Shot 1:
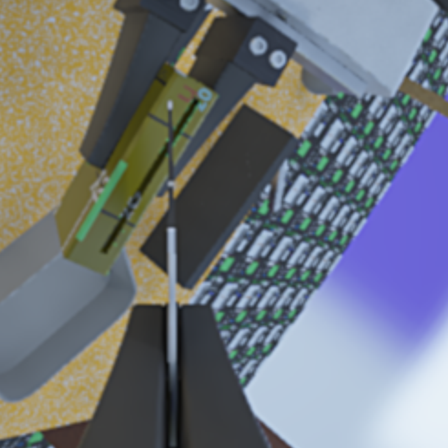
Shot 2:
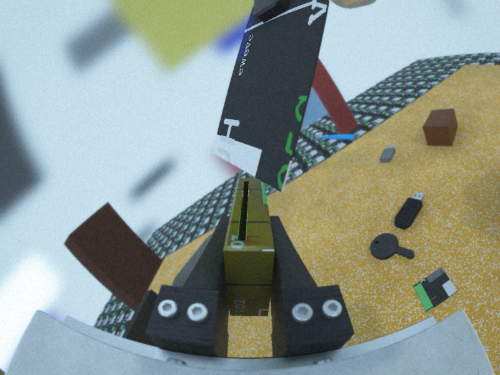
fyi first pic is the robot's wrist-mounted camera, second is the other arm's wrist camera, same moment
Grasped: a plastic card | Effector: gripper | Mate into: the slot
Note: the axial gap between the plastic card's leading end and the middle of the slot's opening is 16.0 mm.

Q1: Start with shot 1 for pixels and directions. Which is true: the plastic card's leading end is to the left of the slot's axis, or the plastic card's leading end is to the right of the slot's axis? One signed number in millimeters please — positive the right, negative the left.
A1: 2.6
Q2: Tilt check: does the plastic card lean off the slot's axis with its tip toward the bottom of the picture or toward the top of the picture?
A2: Down
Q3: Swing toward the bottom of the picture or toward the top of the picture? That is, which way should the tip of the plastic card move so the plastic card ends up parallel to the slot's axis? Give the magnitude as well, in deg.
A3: Up, 3°
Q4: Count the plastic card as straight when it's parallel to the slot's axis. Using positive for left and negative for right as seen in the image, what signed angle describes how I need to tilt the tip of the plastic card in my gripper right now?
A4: 15°
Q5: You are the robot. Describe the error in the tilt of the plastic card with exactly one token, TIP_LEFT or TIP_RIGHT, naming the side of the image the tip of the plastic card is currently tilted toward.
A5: TIP_RIGHT
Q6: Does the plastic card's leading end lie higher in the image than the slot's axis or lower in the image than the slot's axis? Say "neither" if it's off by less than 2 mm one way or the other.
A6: neither
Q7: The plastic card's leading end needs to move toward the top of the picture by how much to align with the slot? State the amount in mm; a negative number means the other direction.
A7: 0.3
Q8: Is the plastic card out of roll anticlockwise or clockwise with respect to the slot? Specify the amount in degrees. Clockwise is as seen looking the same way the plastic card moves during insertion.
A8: Anticlockwise, 33°
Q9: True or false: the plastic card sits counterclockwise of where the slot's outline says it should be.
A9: True.
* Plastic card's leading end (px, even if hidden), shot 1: (171, 198)
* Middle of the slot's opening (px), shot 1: (148, 178)
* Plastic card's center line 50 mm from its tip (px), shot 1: (171, 283)
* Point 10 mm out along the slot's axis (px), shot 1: (156, 190)
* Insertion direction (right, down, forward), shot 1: [-0.27, -0.41, 0.87]
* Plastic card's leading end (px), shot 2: (238, 167)
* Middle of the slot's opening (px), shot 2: (244, 202)
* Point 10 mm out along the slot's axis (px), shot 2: (244, 180)
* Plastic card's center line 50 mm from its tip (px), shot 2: (268, 50)
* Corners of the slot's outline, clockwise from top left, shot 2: (244, 181), (248, 181), (245, 240), (237, 240)
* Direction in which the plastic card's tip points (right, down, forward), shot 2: [-0.24, 0.93, 0.26]
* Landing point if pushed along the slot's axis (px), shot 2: (239, 203)
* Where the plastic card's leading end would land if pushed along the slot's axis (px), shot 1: (157, 178)
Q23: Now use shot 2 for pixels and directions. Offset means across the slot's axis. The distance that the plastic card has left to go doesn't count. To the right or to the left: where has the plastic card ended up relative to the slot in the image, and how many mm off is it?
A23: To the left, 2.4 mm
